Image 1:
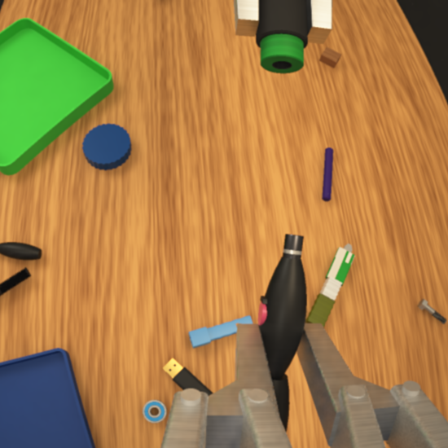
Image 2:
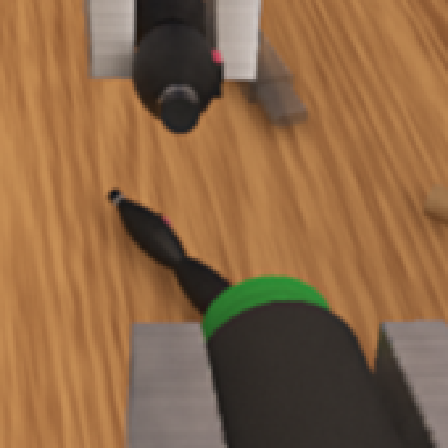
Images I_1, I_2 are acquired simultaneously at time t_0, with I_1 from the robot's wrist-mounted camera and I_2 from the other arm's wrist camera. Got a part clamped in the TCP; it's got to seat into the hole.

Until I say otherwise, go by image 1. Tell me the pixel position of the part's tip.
(294, 234)

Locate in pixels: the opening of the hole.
(282, 65)

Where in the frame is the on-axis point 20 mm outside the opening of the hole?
(281, 121)

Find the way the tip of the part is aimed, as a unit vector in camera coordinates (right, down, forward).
[0.12, -0.99, -0.04]

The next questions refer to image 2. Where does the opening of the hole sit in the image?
(266, 333)

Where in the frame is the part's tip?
(180, 116)

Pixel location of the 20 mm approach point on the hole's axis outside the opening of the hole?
(242, 251)

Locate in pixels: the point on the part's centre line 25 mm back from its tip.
(175, 72)

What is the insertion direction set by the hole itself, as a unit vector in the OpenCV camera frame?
[0.01, 0.30, -0.95]

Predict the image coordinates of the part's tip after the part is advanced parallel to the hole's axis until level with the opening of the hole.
(228, 303)

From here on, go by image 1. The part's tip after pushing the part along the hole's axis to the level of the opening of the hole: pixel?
(297, 62)

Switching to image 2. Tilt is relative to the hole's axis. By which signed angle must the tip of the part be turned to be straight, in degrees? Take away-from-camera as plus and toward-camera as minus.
+5°

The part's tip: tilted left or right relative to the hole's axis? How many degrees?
Left, 2°

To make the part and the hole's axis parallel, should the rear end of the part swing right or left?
Left

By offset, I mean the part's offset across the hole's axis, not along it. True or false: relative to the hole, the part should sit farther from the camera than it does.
True

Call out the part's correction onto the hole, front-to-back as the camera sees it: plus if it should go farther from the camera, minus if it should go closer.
+4.8 mm
